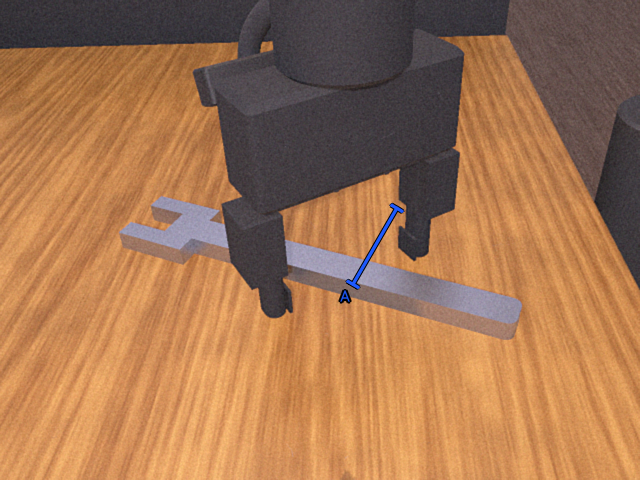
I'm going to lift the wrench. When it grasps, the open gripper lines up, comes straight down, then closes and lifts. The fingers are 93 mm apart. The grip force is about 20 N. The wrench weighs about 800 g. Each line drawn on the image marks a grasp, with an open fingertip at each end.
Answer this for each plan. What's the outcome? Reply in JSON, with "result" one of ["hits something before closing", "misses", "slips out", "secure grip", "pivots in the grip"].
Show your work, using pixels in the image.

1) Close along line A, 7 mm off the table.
Open fingertips: [352, 284] and [396, 208]
Way in: a finger hits the wrench at [346, 275].
Answer: {"result": "hits something before closing"}
